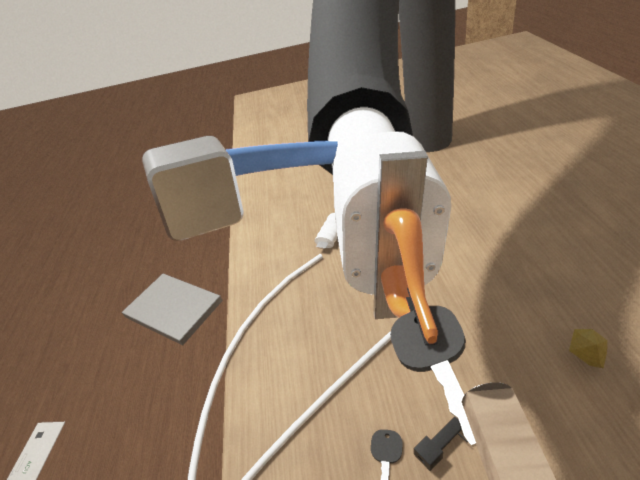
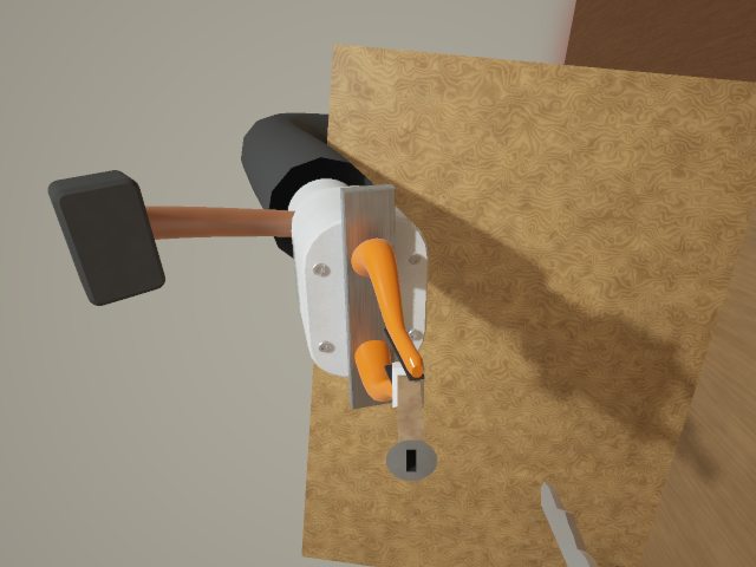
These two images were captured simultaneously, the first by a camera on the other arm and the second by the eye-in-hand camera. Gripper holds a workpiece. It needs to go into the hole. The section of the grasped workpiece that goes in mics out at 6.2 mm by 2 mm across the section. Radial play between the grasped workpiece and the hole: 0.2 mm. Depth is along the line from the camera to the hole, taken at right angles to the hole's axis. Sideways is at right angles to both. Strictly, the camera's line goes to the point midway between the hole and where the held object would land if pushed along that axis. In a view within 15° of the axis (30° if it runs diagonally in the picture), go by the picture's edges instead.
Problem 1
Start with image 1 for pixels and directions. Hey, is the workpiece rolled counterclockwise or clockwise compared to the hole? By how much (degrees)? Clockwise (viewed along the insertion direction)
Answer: 19.0° clockwise
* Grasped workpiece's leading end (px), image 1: (474, 444)
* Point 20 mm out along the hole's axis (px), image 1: (459, 331)
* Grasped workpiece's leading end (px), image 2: (546, 485)
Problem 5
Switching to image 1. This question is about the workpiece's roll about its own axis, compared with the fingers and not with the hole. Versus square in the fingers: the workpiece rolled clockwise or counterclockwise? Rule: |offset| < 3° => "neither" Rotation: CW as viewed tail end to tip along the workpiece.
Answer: Clockwise
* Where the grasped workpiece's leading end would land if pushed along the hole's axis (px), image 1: (479, 458)
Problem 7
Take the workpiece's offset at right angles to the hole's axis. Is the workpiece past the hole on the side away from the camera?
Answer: Yes
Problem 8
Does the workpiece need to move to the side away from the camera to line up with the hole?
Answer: No
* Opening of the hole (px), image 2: (411, 460)
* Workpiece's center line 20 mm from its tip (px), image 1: (448, 385)
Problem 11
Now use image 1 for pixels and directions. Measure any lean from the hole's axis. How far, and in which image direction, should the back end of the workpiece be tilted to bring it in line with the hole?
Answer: 4.7° to the right
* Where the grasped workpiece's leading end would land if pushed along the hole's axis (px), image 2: (541, 473)
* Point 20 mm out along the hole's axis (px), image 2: (414, 530)
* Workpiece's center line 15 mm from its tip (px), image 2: (570, 536)
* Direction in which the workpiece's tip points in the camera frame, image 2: [0.00, -0.30, 0.96]
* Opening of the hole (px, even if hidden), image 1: (486, 397)
